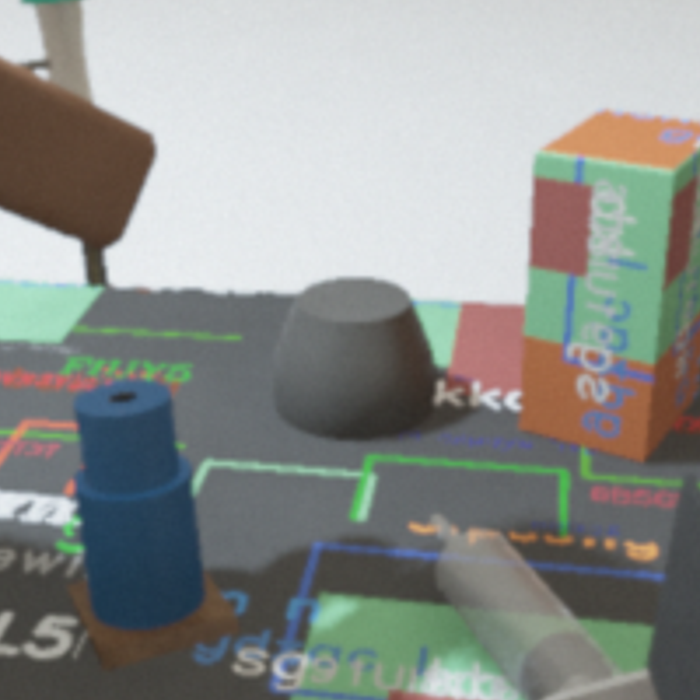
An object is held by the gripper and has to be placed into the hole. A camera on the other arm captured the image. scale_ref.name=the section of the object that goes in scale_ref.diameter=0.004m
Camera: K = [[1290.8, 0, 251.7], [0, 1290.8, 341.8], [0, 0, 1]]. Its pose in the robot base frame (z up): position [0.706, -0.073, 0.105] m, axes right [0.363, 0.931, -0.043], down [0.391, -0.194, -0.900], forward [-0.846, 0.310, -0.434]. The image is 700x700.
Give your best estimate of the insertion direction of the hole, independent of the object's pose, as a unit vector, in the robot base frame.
[0.12, 0.00, -0.99]
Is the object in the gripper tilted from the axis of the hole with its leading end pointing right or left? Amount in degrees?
1° right
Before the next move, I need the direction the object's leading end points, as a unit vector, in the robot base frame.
[0.12, 0.01, -0.99]
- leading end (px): [97, 284]
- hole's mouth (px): [122, 397]
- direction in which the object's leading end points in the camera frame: [0.10, 0.94, 0.33]
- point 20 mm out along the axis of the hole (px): [107, 285]
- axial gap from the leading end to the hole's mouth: 19.8 mm
